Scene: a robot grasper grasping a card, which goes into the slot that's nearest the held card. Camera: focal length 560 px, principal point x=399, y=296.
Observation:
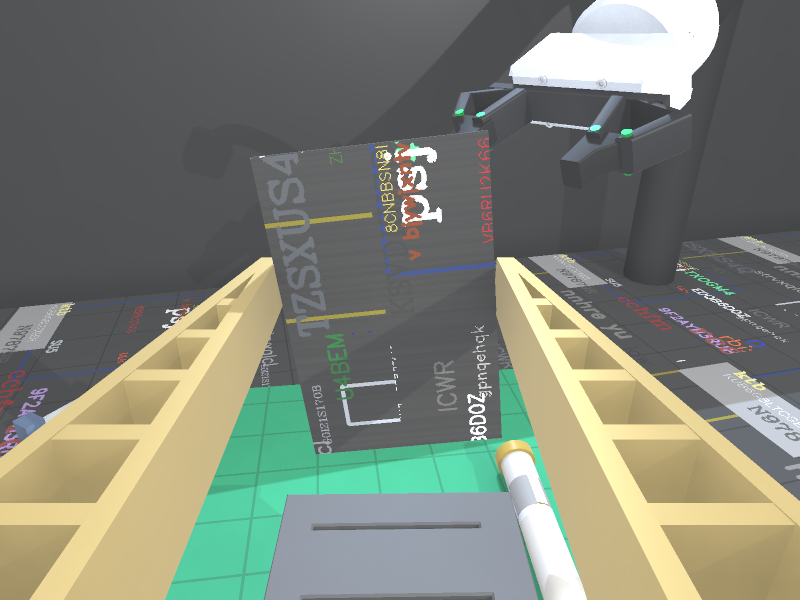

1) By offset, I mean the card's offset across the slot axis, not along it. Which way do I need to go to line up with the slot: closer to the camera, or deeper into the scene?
Deeper into the scene.
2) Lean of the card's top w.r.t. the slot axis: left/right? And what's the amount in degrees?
left, 6 degrees
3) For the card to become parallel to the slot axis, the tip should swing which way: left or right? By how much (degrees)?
left, 6 degrees
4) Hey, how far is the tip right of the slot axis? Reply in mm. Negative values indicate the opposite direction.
+4
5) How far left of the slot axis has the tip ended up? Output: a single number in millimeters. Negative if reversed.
-4
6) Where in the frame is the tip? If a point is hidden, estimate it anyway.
x=408, y=445
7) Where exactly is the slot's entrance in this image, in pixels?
x=396, y=525
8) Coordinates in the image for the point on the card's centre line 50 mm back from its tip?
x=387, y=289
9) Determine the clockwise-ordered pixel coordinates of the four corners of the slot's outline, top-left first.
x=315, y=525, x=476, y=522, x=477, y=526, x=315, y=528
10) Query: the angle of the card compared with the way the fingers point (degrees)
90 degrees
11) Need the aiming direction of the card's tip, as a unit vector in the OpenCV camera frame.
[0.11, 0.90, 0.42]
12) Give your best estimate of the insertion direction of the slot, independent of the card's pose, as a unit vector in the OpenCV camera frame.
[0.00, 0.91, 0.42]
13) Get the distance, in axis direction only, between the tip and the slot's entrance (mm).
39 mm
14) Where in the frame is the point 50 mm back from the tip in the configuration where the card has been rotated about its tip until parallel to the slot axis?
x=409, y=287
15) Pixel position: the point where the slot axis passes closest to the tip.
x=395, y=430
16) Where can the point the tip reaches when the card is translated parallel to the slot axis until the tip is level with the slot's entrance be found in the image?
x=407, y=542
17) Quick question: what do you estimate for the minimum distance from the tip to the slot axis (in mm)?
8 mm
